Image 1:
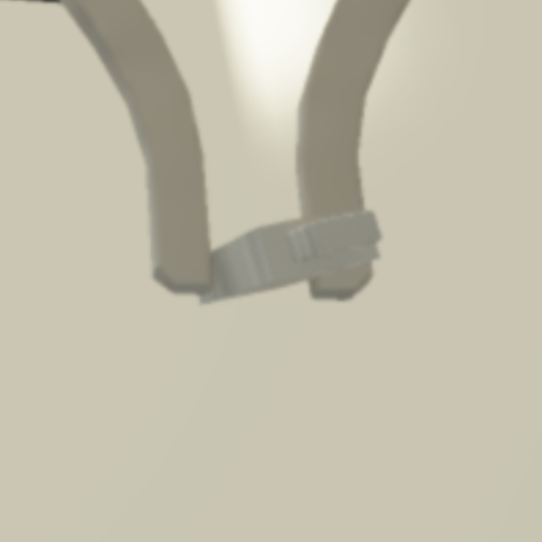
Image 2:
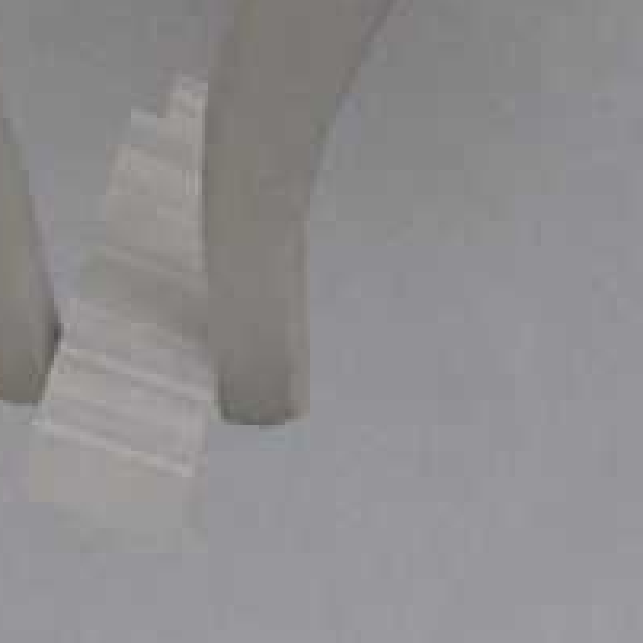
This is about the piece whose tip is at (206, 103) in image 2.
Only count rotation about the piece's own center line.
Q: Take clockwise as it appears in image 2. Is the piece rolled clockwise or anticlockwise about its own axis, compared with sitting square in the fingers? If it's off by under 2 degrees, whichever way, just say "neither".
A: Clockwise

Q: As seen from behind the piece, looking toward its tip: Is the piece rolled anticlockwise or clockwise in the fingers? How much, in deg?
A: Clockwise, 15 degrees

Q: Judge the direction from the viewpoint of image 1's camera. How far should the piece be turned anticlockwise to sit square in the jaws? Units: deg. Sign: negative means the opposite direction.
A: -15

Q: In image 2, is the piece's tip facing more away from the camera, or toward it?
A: Away
